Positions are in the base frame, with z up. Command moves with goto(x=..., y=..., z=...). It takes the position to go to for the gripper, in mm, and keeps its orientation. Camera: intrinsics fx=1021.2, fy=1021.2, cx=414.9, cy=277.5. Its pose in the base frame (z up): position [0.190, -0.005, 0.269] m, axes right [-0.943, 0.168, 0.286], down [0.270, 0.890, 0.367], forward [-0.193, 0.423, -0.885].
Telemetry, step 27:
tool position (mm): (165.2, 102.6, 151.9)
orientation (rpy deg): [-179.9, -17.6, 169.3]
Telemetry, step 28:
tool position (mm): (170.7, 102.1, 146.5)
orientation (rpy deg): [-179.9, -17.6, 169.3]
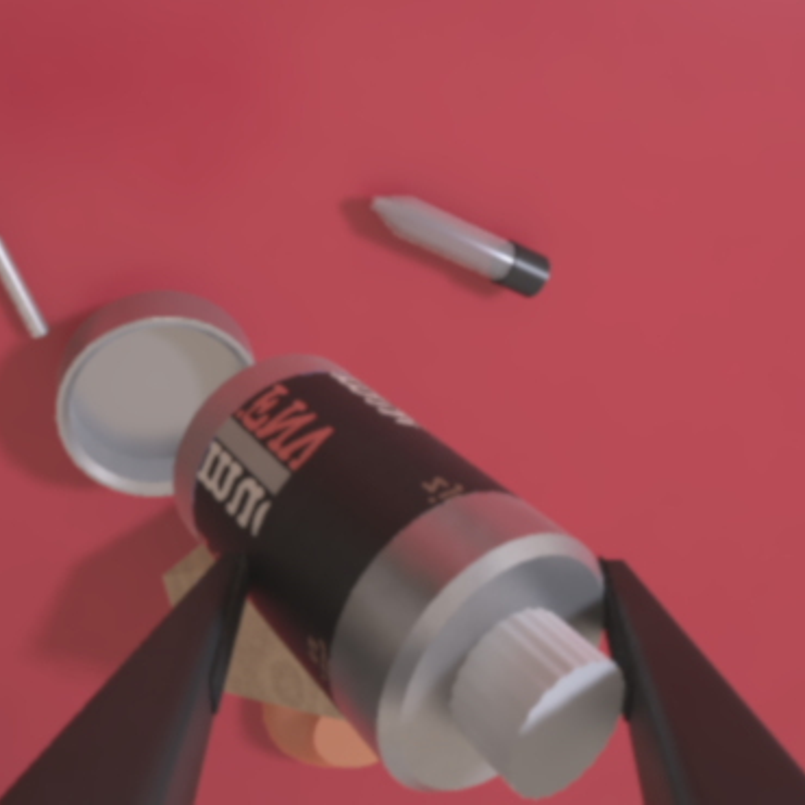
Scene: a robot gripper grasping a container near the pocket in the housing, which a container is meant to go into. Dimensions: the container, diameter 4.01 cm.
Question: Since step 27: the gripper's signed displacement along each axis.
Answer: (5.5, -0.5, -5.4)
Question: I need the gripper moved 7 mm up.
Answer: goto(x=170.7, y=102.1, z=153.5)
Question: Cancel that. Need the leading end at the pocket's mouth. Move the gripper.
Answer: goto(x=193.9, y=134.3, z=61.1)
